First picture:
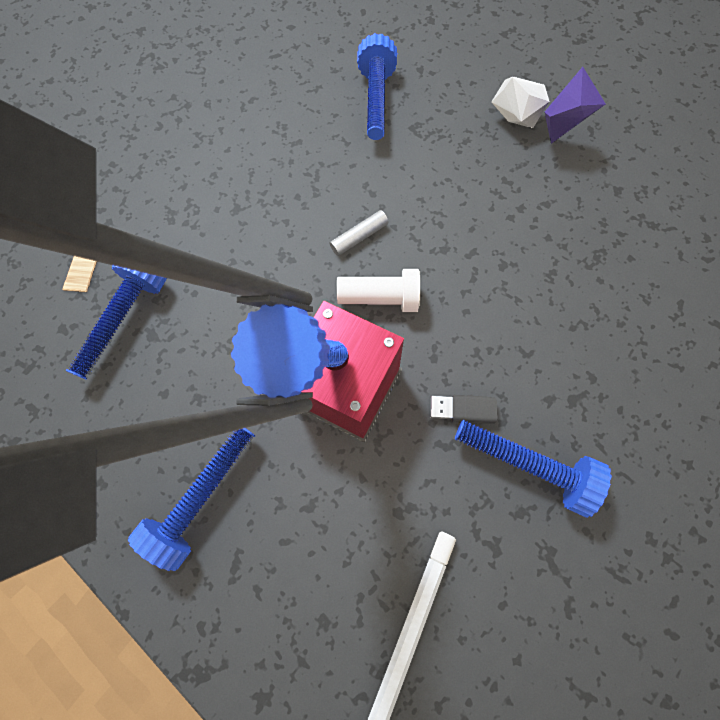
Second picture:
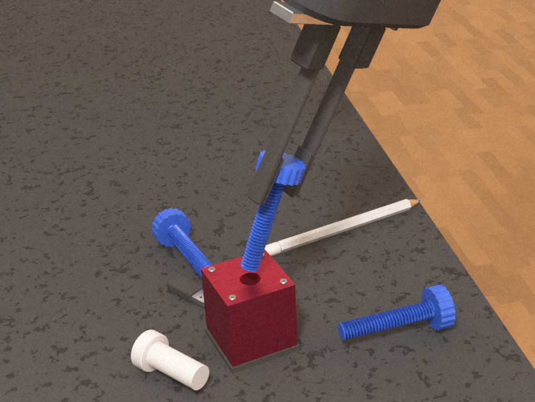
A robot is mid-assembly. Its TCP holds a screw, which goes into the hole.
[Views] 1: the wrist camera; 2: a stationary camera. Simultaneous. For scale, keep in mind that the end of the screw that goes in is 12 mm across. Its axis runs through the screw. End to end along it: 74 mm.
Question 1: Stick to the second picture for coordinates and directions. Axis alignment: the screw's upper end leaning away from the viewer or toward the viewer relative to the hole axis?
Away
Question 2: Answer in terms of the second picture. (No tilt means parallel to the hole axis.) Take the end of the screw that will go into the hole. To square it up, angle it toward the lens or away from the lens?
Away from the lens
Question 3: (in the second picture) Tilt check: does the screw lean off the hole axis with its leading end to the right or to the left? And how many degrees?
Left, 19.1°
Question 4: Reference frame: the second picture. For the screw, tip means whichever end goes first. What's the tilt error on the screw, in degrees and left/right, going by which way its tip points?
19.1° left
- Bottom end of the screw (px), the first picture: (335, 353)
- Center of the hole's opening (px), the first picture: (334, 357)
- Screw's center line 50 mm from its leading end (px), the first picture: (301, 352)
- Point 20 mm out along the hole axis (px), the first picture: (331, 342)
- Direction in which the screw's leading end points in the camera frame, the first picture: [0.18, 0.00, 0.98]
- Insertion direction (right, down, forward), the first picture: [0.02, 0.32, 0.95]
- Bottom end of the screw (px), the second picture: (249, 267)
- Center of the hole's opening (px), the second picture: (250, 278)
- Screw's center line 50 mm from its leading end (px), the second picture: (271, 196)
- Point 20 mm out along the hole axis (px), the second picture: (248, 252)
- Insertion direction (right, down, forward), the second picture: [0.04, 0.85, 0.52]
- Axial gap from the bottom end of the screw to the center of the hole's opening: 7.7 mm
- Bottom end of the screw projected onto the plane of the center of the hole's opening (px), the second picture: (249, 277)
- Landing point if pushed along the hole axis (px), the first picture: (336, 359)
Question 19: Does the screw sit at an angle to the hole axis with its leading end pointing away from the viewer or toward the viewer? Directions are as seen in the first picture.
Away
